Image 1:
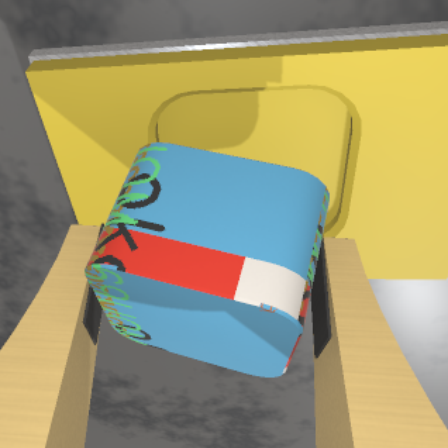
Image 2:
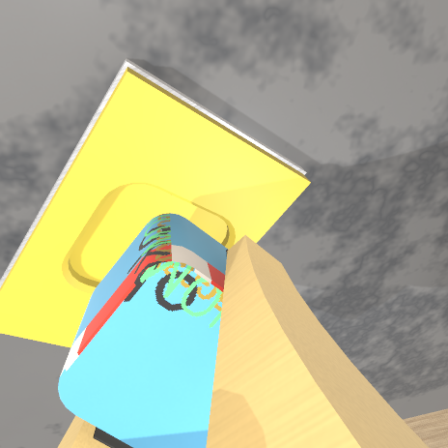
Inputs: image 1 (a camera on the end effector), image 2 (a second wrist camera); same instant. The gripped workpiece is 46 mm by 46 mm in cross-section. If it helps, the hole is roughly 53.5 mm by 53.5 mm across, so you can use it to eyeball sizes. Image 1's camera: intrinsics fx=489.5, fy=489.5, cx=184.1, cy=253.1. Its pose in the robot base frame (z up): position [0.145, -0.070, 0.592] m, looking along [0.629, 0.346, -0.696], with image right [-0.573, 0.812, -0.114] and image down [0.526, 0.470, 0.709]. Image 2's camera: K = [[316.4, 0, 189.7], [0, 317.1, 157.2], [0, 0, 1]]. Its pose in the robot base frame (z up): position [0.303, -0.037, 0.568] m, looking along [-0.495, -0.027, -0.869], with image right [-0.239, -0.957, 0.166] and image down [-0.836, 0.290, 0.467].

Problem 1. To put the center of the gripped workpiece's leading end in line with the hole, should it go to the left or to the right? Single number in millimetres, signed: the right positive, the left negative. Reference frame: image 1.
+6
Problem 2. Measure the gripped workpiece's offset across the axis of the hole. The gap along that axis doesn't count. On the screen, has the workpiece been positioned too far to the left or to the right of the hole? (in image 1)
It has been positioned too far to the left.
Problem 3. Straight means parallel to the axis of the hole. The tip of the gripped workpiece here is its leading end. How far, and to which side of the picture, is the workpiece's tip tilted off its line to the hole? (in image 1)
11° to the right
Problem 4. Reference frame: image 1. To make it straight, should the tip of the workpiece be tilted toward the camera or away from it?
The tip should be tilted 16° away from the camera.
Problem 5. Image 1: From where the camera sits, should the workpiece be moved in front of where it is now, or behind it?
behind
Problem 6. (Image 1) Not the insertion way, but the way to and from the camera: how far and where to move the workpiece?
5 mm farther from the camera
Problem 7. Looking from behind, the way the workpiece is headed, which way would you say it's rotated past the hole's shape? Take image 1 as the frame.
Clockwise.
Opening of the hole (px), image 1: [251, 180]
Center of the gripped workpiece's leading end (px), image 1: [228, 212]
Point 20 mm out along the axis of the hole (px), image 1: [250, 226]
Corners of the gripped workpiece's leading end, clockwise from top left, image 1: [134, 136], [335, 176], [302, 272], [155, 237]
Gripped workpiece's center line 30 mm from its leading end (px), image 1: [195, 317]
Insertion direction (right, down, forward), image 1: [0.11, -0.71, 0.70]
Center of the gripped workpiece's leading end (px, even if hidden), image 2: [176, 293]
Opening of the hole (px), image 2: [151, 254]
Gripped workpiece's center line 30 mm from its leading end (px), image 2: [180, 365]
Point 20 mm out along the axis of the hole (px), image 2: [154, 298]
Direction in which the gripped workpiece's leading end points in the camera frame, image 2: [-0.08, -0.17, 0.98]
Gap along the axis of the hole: 21 mm
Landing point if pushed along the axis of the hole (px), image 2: [169, 249]
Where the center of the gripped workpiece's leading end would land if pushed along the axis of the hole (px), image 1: [232, 166]
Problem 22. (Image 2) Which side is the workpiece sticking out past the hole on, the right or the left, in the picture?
right
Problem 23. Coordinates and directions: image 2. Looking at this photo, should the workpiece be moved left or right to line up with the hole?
It should be moved left.
